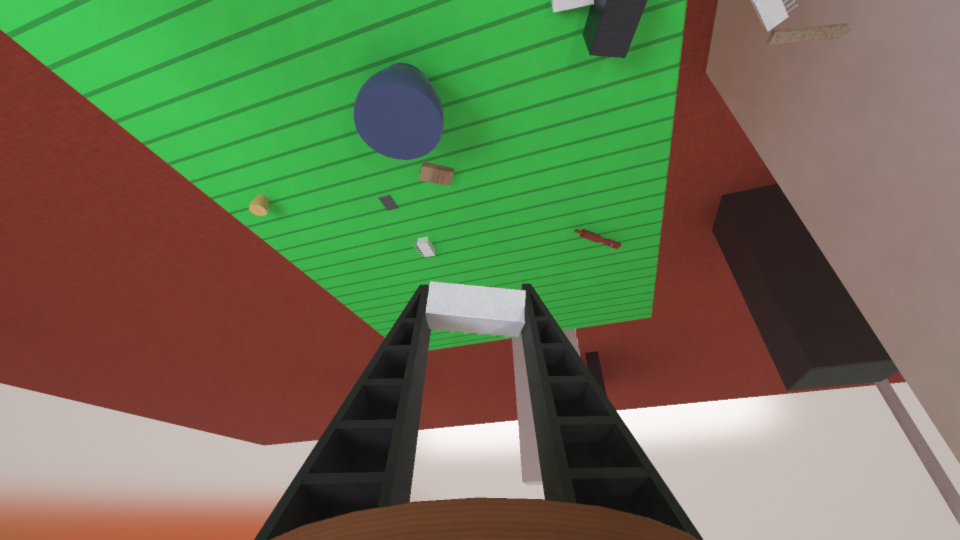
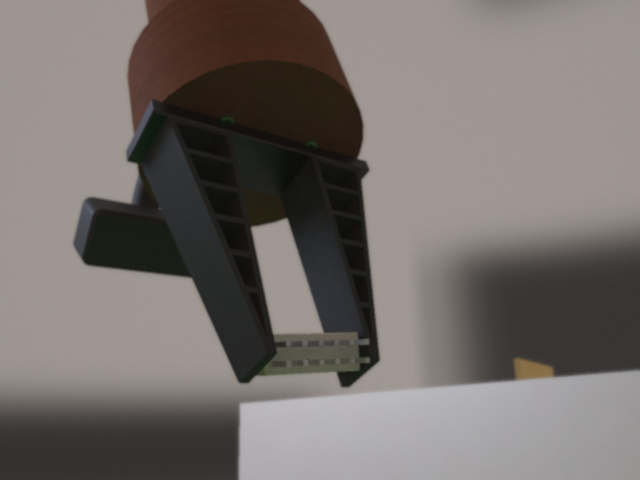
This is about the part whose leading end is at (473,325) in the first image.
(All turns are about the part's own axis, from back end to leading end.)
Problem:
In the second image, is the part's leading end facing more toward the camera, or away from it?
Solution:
toward

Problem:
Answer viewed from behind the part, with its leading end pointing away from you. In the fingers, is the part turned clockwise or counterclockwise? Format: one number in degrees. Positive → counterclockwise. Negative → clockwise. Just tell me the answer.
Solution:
-5

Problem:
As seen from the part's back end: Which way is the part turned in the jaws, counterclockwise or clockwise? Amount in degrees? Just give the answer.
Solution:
clockwise, 5°

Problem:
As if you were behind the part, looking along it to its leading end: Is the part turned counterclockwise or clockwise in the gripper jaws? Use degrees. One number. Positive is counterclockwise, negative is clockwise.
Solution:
-5
